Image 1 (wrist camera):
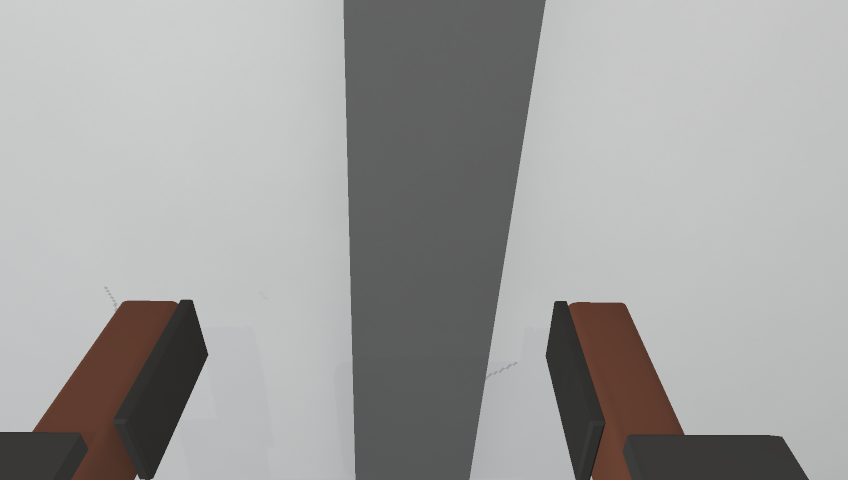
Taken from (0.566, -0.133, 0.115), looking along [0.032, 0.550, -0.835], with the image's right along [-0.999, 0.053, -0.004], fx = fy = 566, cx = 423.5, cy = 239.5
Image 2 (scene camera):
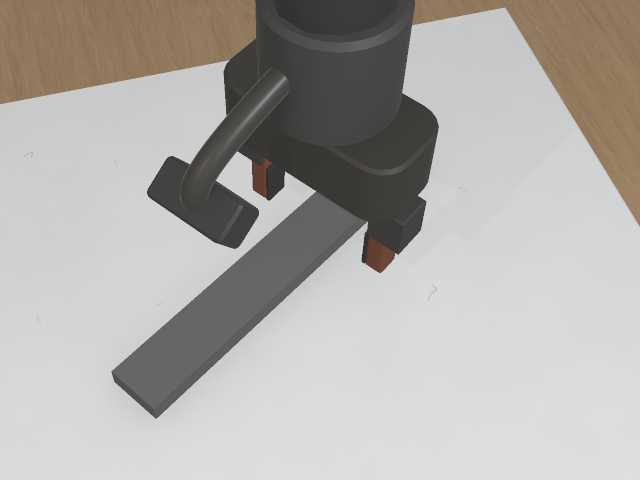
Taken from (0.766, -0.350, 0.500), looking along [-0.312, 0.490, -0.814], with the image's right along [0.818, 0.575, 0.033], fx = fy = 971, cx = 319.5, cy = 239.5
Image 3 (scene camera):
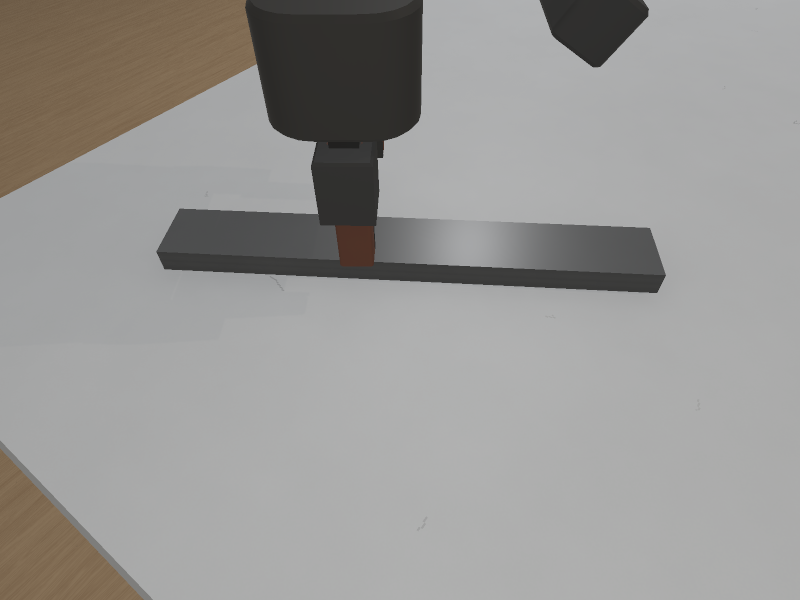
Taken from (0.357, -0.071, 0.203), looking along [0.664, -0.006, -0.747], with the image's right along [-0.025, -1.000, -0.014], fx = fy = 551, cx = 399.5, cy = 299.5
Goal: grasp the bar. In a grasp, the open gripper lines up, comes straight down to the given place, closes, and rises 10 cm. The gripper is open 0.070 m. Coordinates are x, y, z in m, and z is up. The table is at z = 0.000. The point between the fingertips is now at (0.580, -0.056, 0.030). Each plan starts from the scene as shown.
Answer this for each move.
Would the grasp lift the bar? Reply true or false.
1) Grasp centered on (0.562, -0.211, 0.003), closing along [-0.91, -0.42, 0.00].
false
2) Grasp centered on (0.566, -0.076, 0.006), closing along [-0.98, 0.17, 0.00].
true
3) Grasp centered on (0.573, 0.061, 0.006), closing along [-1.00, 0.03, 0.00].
false
